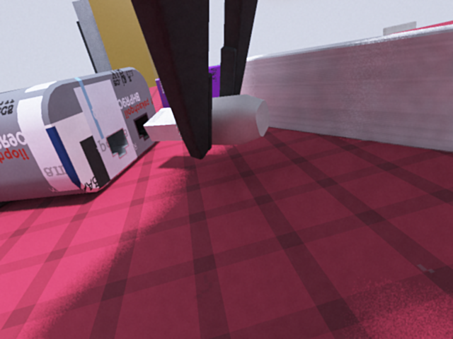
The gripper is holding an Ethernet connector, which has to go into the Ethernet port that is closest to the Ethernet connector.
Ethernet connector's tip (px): (156, 124)
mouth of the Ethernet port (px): (117, 141)
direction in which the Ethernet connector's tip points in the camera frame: [-0.87, -0.03, 0.49]
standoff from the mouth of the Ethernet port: 17.5 mm
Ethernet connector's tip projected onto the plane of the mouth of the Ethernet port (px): (114, 131)
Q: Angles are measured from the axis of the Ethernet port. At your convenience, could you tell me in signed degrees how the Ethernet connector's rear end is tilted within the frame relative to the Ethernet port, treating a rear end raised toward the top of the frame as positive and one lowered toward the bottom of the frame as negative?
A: -5°
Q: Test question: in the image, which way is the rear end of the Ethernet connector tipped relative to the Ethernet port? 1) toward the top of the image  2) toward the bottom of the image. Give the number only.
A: 2
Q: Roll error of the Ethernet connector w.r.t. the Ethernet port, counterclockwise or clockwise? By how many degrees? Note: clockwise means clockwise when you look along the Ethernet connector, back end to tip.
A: counterclockwise, 15 degrees
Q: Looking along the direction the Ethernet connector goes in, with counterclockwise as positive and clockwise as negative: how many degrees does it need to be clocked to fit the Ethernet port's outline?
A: -15°
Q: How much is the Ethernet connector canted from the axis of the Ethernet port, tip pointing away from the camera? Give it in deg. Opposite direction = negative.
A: 17
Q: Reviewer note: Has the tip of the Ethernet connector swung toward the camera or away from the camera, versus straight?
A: The tip has swung 17° away from the camera.
